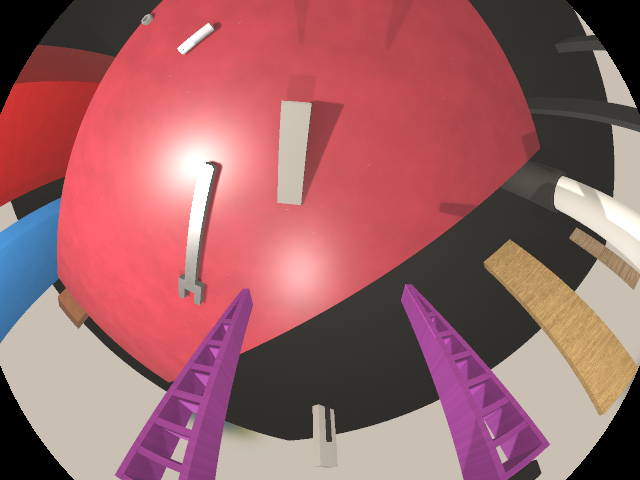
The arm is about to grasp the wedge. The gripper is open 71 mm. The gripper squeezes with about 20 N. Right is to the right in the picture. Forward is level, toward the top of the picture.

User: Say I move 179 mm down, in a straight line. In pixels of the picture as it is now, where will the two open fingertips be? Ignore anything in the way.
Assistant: (289, 196) and (348, 196)

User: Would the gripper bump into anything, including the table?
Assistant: Yes

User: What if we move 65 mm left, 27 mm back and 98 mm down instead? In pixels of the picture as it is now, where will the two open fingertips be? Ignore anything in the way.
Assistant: (217, 248) and (288, 248)

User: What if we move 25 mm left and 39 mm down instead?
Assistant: (228, 255) and (342, 253)
